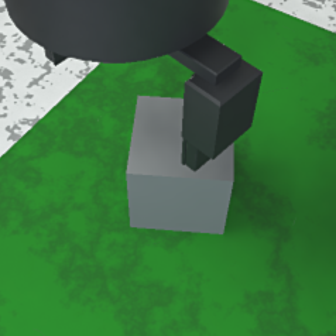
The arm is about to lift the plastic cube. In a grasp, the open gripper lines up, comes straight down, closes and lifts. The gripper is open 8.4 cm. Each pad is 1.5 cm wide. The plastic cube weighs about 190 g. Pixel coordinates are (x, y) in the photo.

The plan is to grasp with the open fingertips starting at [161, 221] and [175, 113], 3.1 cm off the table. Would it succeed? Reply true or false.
true
